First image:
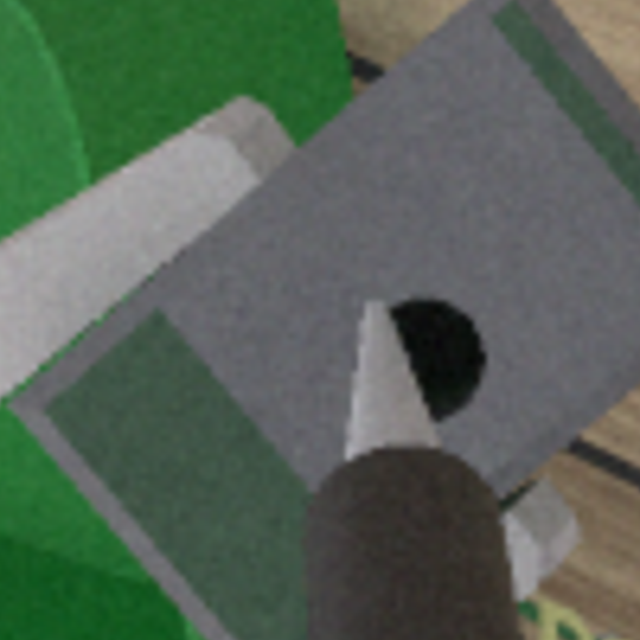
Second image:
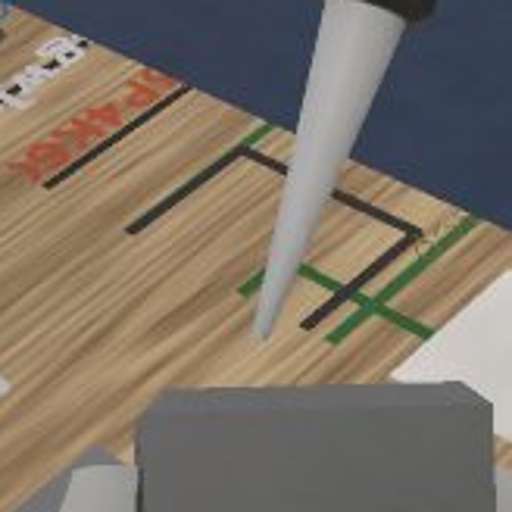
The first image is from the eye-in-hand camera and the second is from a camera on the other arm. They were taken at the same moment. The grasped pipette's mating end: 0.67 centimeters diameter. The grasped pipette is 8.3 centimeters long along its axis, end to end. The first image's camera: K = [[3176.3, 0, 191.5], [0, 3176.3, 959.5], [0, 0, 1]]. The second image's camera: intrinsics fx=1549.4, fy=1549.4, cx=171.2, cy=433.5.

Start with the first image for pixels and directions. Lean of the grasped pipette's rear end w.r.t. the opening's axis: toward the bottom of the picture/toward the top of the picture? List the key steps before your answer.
Tip at (376, 310)
30 mm back along its center line: (404, 550)
If it were straight, that would be at (342, 347)
The difference has a component of 206.2 px toward the bottom of the picture
At about 20.23 px/mm, that's 206.2 / 20.23 = 10.2 mm
Its rear end leans asin(10.2 / 30) = 20° that way, so its tip points toward the top of the picture
=> down
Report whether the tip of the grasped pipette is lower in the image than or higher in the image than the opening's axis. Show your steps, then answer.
Tip at (376, 310), opening at (422, 361)
Gap along the axis ≈ 5.1 mm
Pushed straight in, it lands at (380, 305)
Its miss has a component of 55.1 px toward the top of the picture
Scale that way ≈ 16.99 px/mm
Offset = 55.1 / 16.99 = 3.2 mm
=> higher
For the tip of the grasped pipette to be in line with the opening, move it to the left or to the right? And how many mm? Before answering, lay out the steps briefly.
Tip at (376, 310), opening at (422, 361)
Gap along the axis ≈ 5.1 mm
Pushed straight in, it lands at (380, 305)
Its miss has a component of 42.7 px to the left
Scale that way ≈ 16.72 px/mm
Offset = 42.7 / 16.72 = 2.6 mm
=> right, 2.6 mm
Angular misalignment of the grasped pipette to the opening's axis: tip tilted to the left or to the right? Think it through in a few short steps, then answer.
Tip at (376, 310)
30 mm back along its center line: (404, 550)
If it were straight, that would be at (342, 347)
The difference has a component of 63.3 px to the right
At about 20.08 px/mm, that's 63.3 / 20.08 = 3.2 mm
Its rear end leans asin(3.2 / 30) = 6° that way, so its tip points to the left
=> left
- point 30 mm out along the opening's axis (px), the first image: (398, 405)
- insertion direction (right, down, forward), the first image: [0.11, -0.26, 0.96]
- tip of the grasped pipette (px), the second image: (259, 338)
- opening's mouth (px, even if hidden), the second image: (311, 399)
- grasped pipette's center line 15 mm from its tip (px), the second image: (317, 161)
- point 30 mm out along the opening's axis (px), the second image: (300, 34)
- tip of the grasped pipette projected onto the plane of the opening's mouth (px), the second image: (261, 400)
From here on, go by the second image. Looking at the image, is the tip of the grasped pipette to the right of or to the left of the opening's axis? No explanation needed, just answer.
left
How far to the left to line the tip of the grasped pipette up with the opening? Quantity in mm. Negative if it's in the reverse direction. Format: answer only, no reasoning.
-4.1
